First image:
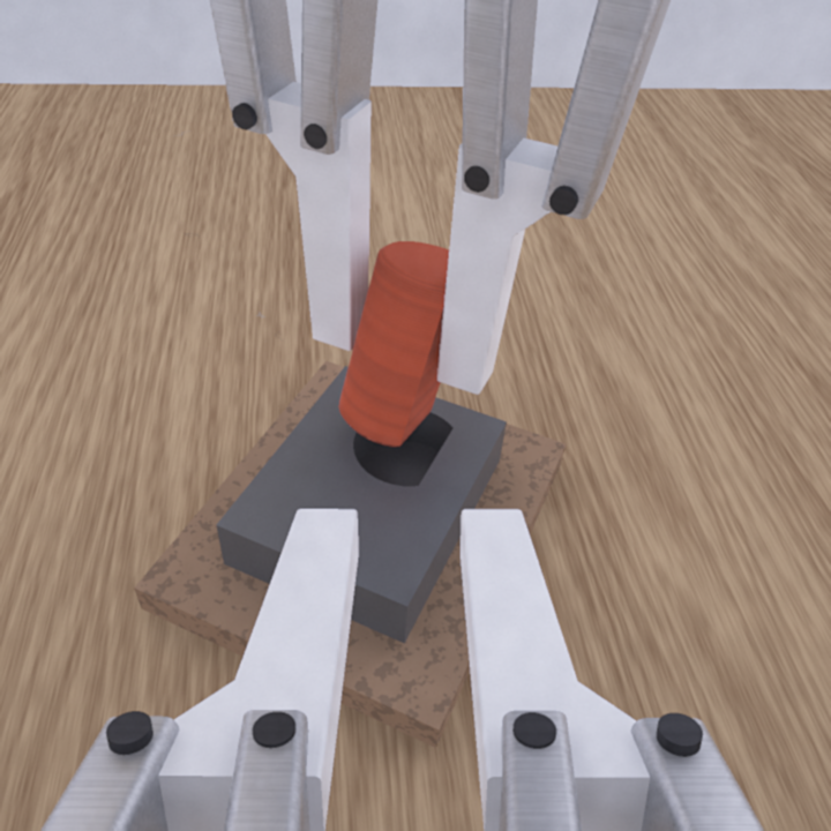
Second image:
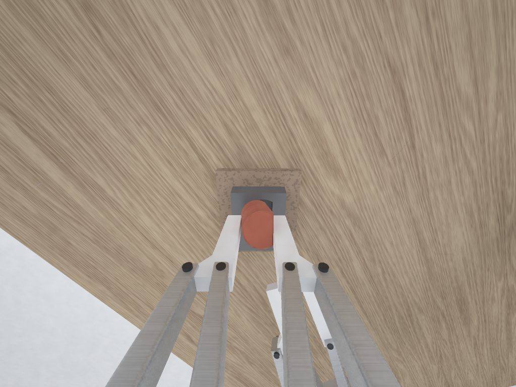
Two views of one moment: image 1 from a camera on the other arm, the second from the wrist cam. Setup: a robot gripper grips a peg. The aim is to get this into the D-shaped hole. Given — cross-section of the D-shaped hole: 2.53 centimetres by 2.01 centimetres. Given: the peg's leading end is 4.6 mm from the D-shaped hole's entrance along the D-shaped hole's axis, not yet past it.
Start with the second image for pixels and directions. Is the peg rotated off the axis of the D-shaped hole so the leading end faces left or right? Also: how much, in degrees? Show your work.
Leading end at (256, 214)
30 mm back along its center line: (260, 225)
If it were straight, that would be at (255, 237)
The difference has a component of 5.1 px right
At about 1.54 px/mm, that's 5.1 / 1.54 = 3.3 mm
Its tail end leans asin(3.3 / 30) = 6° that way, so its leading end points left
Answer: left, 6 deg

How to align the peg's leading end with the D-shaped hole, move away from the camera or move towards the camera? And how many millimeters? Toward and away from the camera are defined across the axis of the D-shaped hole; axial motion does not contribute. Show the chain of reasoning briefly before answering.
The second image: leading end at (256, 214), D-shaped hole at (263, 213)
The first image: leading end at (388, 419), D-shaped hole at (407, 445)
Let g be the gap along the axis, d the offset away from the second image's camera, and s the offset to the right in the second image
s ≈ -5.7 mm
In the second image it looks 0.8 mm out along the axis: 0.5 g + 0.87 d + 0.03 s = 0.8
In the first image it looks 5.7 mm out along the axis: 0.69 g - 0.68 d - 0.26 s = 5.7
Solving: g = 4.6 mm, d = -1.5 mm
Answer: away, 1.5 mm

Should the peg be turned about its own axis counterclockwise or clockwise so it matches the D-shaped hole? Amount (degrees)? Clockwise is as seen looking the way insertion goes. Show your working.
Across its leading end, its midline runs from (245, 214) to (266, 214)
Matched to the D-shaped hole, that would run from (245, 214) to (266, 214)
So it's rolled about 0°
Answer: 0 deg

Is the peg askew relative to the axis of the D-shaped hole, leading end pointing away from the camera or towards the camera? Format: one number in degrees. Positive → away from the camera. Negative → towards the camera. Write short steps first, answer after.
Leading end at (256, 214)
30 mm back along its center line: (260, 225)
If it were straight, that would be at (255, 237)
The difference has a component of 10.8 px towards the camera
At about 1.28 px/mm, that's 10.8 / 1.28 = 8.4 mm
Its tail end leans asin(8.4 / 30) = 16° that way, so its leading end points away from the camera
Answer: 16
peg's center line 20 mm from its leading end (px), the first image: (410, 345)
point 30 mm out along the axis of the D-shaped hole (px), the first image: (413, 345)
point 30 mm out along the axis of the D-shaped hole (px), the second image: (264, 235)
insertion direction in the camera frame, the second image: [0.00, -0.41, 0.91]
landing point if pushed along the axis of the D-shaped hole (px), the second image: (256, 211)
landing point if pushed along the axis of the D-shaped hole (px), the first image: (388, 433)

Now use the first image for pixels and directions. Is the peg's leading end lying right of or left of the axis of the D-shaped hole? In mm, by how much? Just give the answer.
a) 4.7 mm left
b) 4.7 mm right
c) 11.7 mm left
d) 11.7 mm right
a
